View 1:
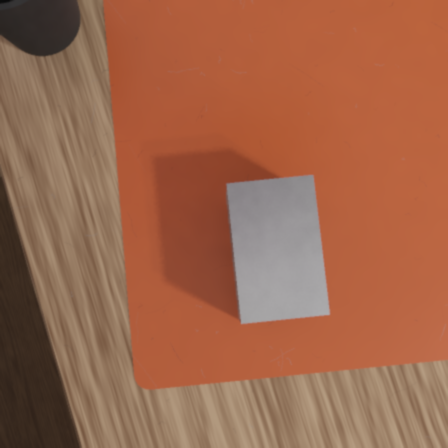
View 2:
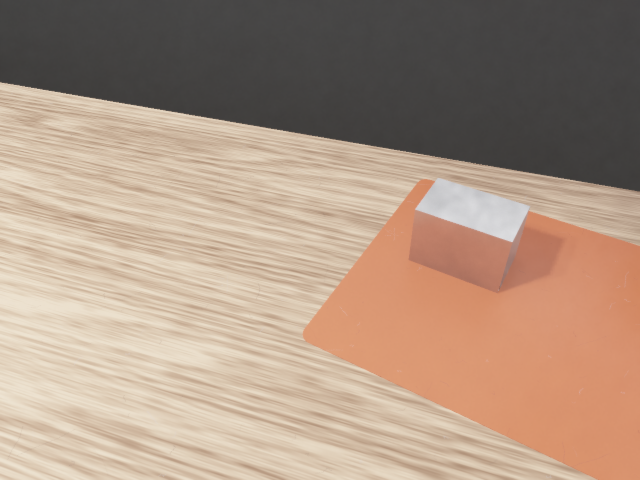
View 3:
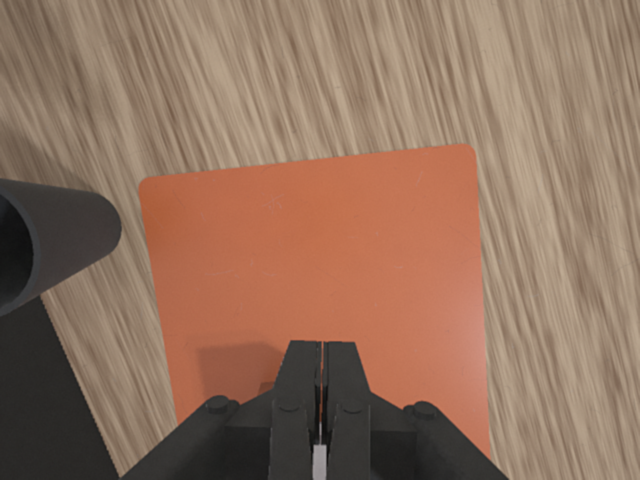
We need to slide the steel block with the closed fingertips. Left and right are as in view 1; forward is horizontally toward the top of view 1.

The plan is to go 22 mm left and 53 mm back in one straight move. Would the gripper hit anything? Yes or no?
No
